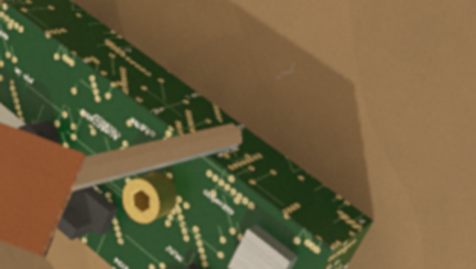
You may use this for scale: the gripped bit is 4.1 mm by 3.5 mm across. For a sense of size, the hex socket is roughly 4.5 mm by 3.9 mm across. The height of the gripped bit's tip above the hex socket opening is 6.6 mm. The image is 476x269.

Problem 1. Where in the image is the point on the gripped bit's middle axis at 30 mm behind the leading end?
[102, 168]
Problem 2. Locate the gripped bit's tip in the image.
[233, 135]
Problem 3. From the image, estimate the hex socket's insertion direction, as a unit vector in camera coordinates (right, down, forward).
[0.49, -0.17, 0.86]
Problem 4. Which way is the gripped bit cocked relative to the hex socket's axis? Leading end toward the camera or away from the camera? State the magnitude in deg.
Toward, 3 degrees
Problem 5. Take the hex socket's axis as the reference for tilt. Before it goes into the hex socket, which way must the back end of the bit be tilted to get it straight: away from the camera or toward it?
The back end must be tilted 3° toward the camera.
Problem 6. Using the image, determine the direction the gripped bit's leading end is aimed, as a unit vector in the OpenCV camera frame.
[0.55, -0.12, 0.82]
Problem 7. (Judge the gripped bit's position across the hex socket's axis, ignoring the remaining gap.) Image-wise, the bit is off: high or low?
High
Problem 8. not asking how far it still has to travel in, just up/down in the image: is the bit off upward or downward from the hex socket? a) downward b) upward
b
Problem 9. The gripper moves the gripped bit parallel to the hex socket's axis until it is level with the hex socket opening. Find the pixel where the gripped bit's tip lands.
[254, 128]
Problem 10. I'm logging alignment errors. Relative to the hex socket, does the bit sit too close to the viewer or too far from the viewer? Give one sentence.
It sits too close to the viewer.
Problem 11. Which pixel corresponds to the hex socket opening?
[140, 201]
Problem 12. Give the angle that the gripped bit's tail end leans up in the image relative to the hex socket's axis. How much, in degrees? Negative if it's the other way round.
4
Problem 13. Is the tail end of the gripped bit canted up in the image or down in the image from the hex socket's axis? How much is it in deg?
Up, 4 degrees
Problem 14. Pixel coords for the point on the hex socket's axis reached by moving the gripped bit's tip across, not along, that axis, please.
[118, 210]
